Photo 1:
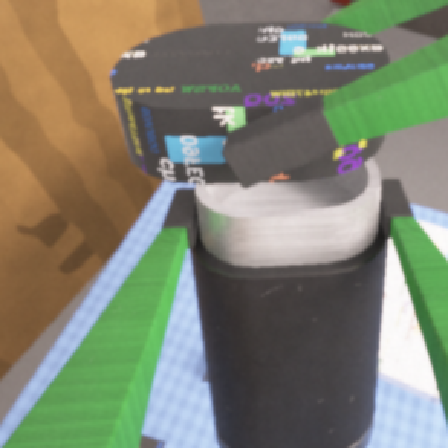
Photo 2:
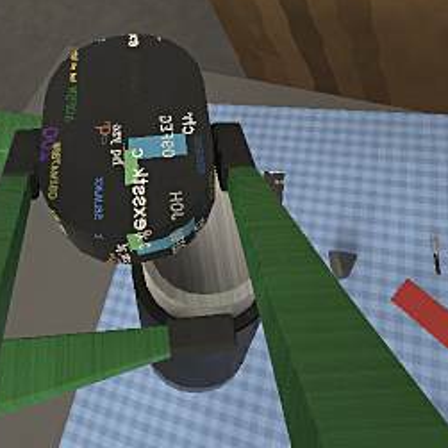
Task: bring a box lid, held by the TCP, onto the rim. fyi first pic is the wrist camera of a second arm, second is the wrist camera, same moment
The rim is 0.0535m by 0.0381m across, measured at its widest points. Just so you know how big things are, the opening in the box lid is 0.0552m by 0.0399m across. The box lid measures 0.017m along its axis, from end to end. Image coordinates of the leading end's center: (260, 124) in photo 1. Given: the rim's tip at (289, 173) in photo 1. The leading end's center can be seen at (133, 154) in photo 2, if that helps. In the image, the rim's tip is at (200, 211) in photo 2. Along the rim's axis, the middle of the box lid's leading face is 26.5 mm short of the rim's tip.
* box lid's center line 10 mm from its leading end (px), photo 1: (256, 86)
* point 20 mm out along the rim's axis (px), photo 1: (287, 113)
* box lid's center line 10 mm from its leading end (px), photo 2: (128, 135)
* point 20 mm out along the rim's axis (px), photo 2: (202, 181)
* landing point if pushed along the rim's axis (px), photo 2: (138, 196)
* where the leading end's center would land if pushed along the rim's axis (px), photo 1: (265, 215)
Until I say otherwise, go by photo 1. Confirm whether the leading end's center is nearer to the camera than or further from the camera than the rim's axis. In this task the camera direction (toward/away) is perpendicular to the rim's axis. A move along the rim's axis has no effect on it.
nearer
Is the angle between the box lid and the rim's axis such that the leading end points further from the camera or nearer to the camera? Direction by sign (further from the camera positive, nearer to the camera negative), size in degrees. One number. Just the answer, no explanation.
4
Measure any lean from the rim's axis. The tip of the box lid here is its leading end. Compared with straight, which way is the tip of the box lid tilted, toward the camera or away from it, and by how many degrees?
Away from the camera, 4°
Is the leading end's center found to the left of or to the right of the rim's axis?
left
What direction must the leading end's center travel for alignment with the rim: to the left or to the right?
right
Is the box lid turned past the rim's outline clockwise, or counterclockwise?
clockwise
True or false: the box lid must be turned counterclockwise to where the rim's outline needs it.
True
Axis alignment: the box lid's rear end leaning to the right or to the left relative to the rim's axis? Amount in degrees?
left, 1 degree
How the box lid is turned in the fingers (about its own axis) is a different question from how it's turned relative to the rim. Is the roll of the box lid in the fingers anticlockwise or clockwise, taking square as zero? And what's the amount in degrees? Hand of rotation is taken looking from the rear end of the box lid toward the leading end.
0 degrees
